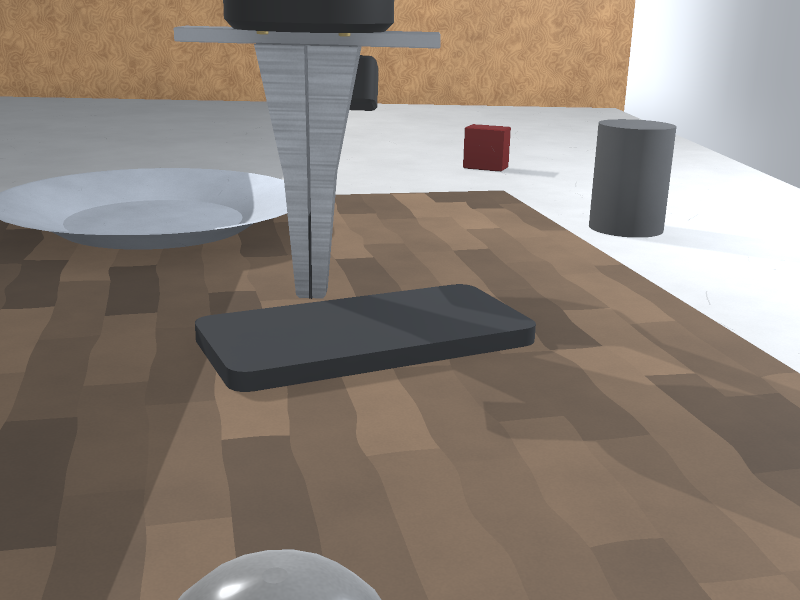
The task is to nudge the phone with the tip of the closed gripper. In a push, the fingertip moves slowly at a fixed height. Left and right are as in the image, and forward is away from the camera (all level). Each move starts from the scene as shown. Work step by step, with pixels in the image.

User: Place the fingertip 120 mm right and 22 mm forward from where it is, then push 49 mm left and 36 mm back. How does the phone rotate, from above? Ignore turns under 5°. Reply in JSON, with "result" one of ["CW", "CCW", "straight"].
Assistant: Center of mass: [367, 330]
Path: [553, 286] to [461, 308]
Looking along the push, its line passes 1 mm right of the center of mass.
That leaves almost no lever to turn it.
Answer: {"result": "straight"}

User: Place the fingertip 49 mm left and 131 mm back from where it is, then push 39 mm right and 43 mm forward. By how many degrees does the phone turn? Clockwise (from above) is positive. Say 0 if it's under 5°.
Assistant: Center of mass: [367, 330]
Path: [132, 414] to [266, 366]
The line of the push goes through the center of mass.
That leaves almost no lever to turn it.
Answer: 0

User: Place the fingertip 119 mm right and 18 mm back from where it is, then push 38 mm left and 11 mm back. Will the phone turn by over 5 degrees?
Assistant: Center of mass: [367, 330]
Path: [567, 314] to [487, 320]
The line of the push goes through the center of mass.
That leaves almost no lever to turn it.
Answer: No

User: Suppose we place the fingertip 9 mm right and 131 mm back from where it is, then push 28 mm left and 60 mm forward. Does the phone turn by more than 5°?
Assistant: Center of mass: [367, 330]
Path: [301, 418] to [246, 350]
Looking along the push, its line passes 54 mm left of the center of mass.
Pushing on the left turns it clockwise.
Answer: Yes

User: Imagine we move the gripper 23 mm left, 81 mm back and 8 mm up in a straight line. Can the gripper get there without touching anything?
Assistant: Path of the gripper's tip: [311, 295] to [234, 341]
Height above the table: 4 mm to 12 mm
After 18 mm, a finger hits the phone at [311, 302].
Answer: No.

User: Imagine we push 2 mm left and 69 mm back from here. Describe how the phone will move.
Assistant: Center of mass: [367, 330]
Path: [311, 295] to [291, 349]
Looking along the push, its line passes 29 mm right of the center of mass.
Pushing on the right turns it counterclockwise.
Answer: It slides, and turns counterclockwise by about 35° (seen from above).
